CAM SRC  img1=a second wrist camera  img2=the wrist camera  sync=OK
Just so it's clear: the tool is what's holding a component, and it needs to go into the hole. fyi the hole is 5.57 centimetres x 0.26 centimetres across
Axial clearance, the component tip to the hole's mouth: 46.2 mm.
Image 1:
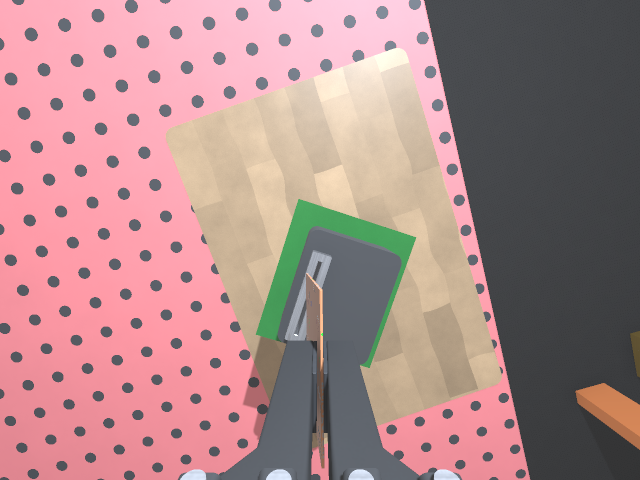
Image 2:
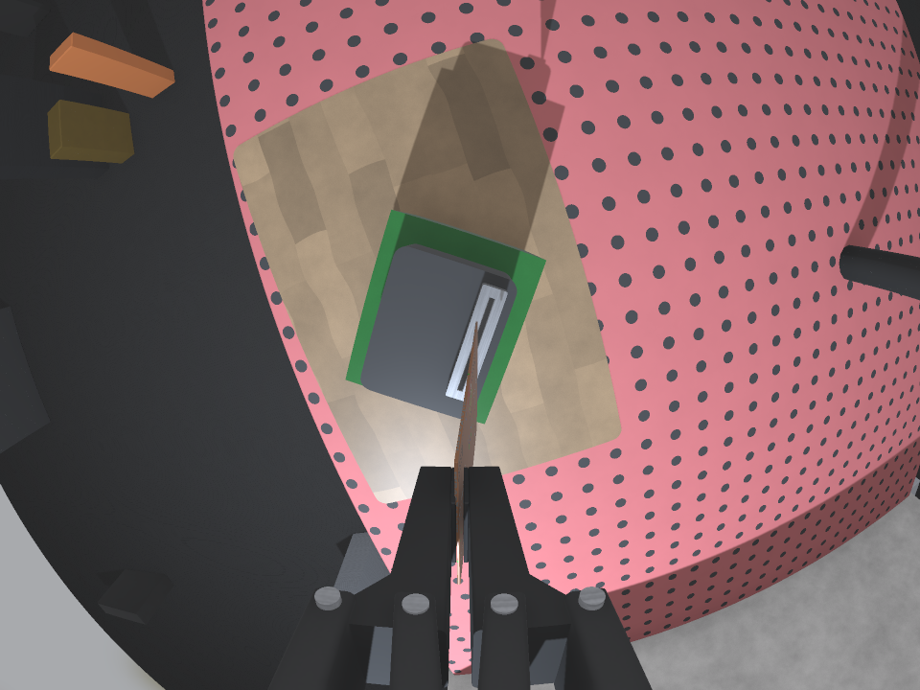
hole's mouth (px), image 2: (475, 345)
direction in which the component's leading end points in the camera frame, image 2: [0.09, -0.42, 0.90]
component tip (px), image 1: (307, 320)
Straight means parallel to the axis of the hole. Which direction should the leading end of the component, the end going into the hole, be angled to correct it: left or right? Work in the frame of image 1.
right
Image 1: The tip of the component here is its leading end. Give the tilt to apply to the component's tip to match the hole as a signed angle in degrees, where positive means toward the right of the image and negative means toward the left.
+3°
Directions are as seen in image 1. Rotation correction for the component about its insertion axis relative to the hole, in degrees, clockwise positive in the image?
+18
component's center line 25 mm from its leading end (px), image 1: (309, 331)
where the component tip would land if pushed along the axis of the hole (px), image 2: (476, 348)
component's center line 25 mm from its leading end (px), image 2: (472, 410)
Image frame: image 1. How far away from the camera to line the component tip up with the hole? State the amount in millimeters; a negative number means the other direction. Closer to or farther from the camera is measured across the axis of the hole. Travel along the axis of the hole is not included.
1.3
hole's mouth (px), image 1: (307, 298)
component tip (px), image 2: (476, 378)
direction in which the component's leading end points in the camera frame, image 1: [-0.09, 0.04, 1.00]
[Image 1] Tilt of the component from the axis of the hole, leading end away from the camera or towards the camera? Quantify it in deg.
9° away
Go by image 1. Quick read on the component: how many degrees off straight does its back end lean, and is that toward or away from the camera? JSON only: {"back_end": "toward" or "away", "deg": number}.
{"back_end": "toward", "deg": 9}
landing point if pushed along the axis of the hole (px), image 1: (307, 297)
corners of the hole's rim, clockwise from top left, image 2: (489, 297), (494, 299), (462, 391), (457, 389)
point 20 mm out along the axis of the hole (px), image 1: (307, 307)
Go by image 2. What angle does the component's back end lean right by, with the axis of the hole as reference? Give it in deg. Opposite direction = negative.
-4
